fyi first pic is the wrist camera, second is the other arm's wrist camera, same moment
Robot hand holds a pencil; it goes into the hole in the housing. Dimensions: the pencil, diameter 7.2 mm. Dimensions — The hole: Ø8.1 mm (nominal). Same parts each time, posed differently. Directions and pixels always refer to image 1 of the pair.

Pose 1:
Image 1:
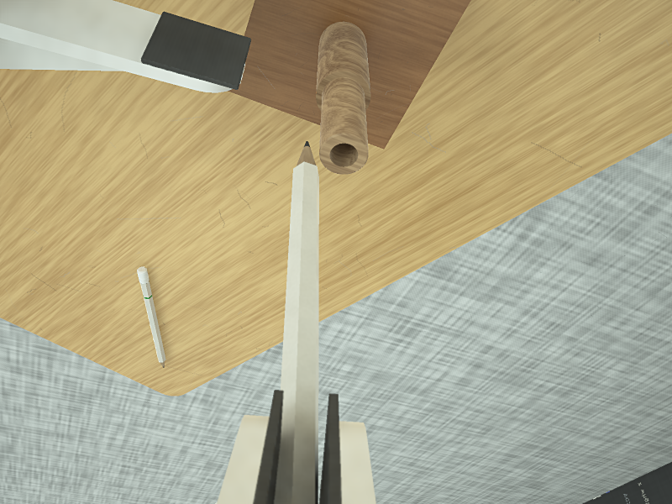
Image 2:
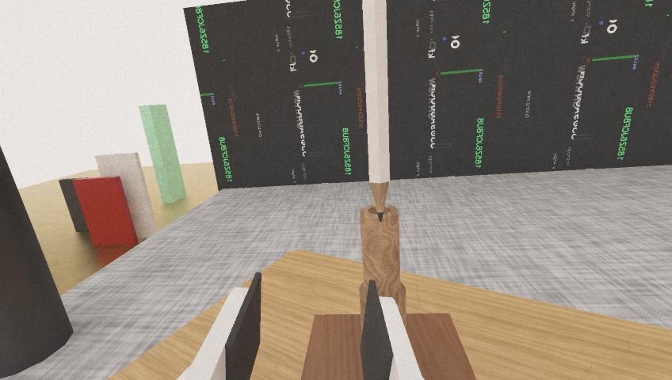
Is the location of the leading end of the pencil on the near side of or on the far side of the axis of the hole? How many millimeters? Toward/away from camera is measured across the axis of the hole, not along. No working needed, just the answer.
4 mm to the near side
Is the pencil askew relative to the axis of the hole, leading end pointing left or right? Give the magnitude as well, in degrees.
2 deg left

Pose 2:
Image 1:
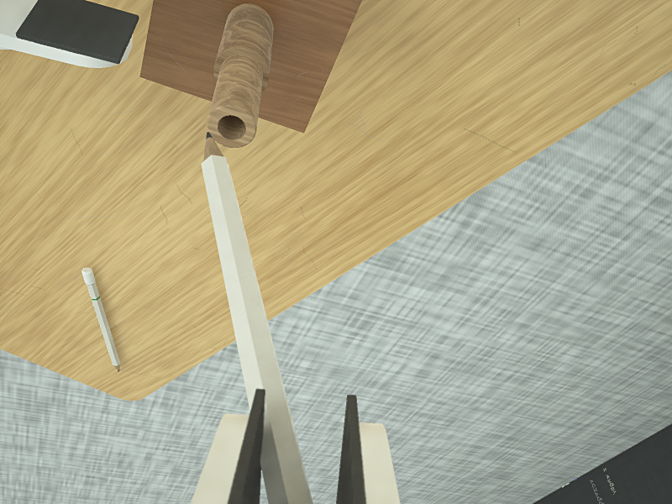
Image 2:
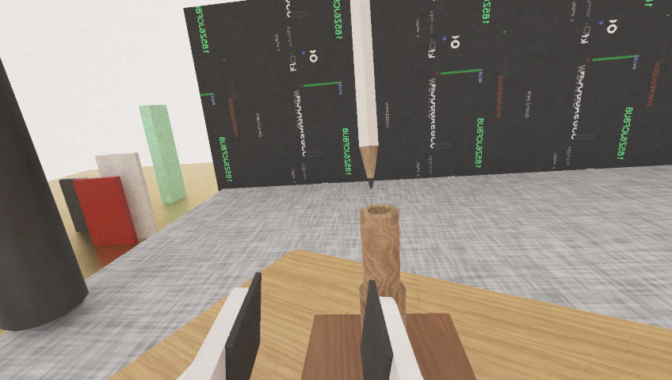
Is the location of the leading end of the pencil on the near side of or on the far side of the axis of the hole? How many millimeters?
3 mm to the near side
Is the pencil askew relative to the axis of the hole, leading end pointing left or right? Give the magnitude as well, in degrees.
15 deg left
